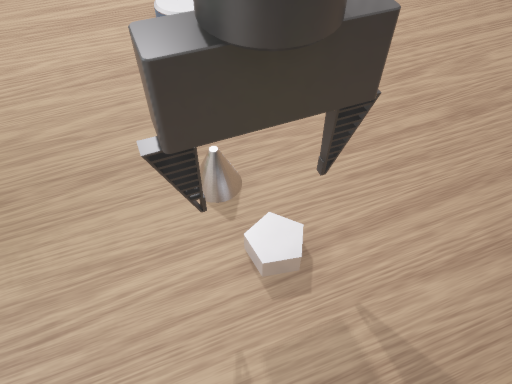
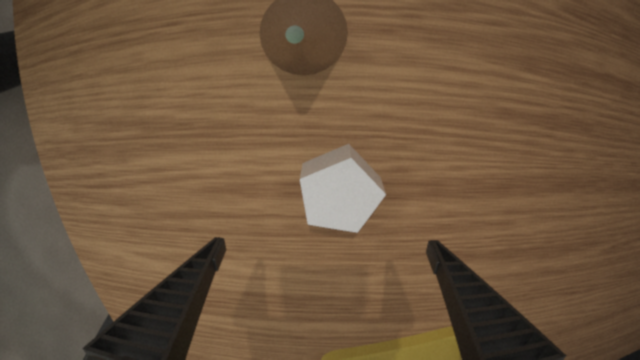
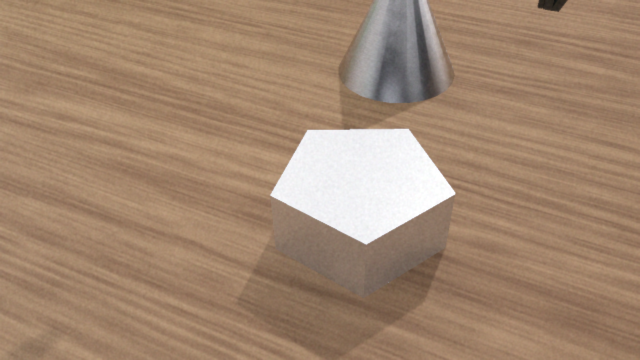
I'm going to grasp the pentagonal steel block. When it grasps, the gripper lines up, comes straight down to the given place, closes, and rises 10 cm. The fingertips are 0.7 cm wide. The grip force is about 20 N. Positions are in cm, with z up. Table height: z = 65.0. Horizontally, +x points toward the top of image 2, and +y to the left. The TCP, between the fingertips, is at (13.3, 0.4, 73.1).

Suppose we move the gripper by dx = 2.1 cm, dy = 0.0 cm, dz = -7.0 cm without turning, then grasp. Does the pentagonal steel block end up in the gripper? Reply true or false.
false
